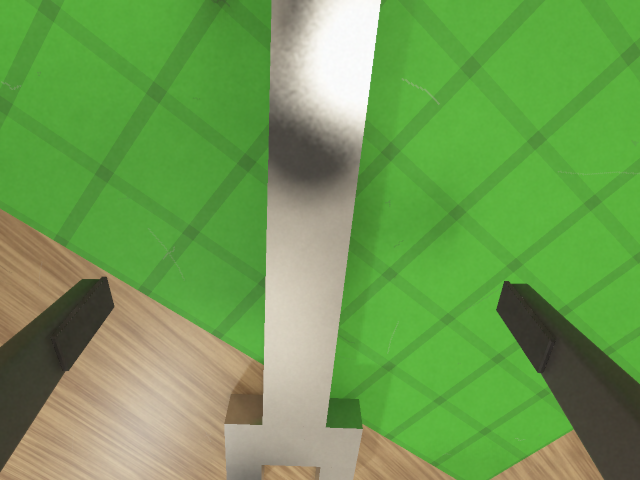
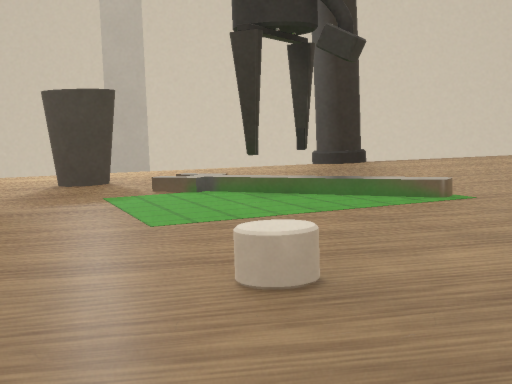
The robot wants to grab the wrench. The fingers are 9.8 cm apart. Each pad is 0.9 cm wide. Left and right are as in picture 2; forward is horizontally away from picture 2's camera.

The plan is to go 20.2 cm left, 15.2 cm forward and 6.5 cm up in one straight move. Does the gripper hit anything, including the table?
No
